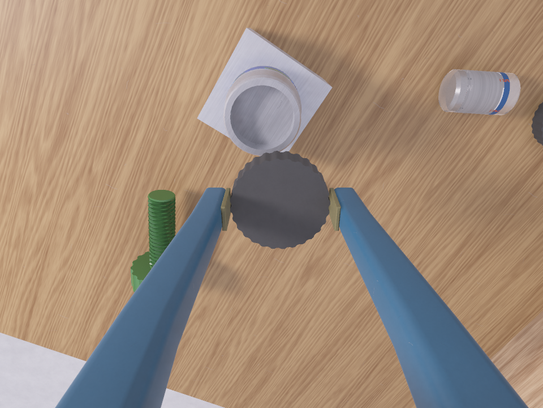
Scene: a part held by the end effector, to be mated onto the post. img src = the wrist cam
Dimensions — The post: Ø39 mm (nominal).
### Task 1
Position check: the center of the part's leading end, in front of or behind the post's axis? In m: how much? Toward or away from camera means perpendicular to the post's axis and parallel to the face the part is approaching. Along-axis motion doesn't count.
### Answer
behind, 0.032 m
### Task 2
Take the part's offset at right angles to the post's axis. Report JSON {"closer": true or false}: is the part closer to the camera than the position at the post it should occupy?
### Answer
{"closer": false}
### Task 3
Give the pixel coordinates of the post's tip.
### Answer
x=262, y=118
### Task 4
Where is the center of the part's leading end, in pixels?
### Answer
x=279, y=196
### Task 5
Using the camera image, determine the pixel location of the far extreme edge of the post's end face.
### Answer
x=263, y=154
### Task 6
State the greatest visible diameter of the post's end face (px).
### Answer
76 px
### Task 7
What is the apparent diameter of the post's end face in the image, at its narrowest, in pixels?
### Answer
75 px
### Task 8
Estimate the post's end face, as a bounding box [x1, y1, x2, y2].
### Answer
[225, 79, 299, 154]
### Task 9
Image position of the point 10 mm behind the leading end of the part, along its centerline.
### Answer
x=279, y=205
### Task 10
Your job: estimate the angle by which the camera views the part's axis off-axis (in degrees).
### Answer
24.6°
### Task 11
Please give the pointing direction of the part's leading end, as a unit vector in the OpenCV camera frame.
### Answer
[0.00, -0.43, 0.90]
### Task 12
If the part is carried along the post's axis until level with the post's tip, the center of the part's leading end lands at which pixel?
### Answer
x=278, y=179
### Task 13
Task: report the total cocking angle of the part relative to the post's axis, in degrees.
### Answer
0.3°
